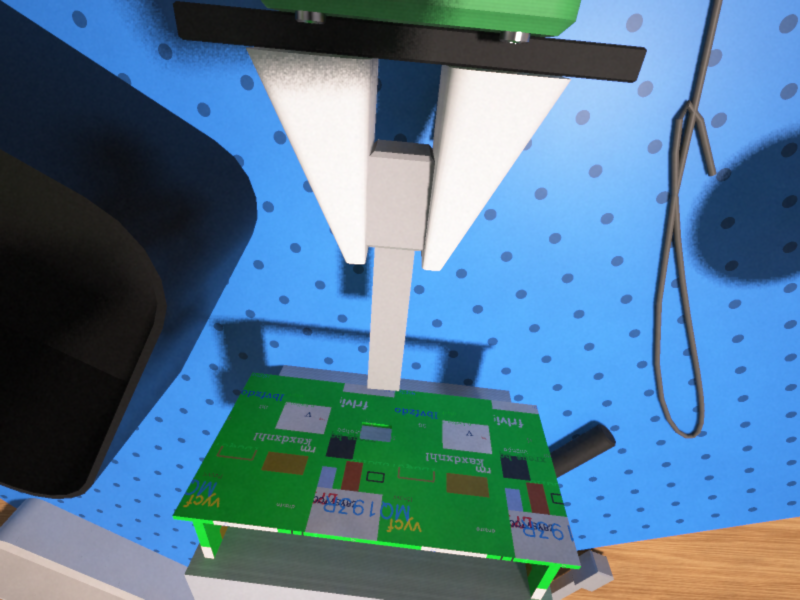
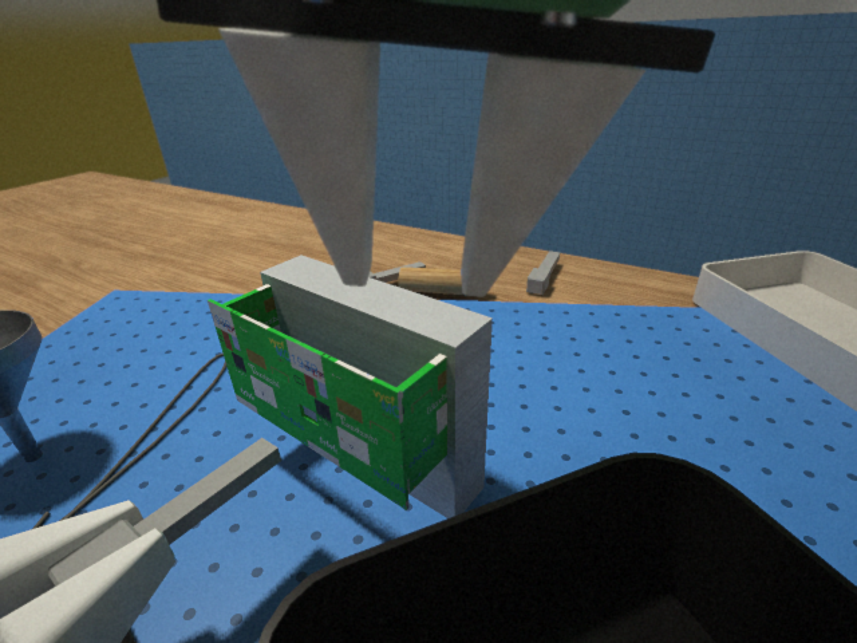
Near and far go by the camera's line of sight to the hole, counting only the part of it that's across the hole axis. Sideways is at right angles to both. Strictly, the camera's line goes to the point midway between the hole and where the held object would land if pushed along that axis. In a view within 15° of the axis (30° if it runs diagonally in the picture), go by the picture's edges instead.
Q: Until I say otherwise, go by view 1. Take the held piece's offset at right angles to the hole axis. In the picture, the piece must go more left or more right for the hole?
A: More left

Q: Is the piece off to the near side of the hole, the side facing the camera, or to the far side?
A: far
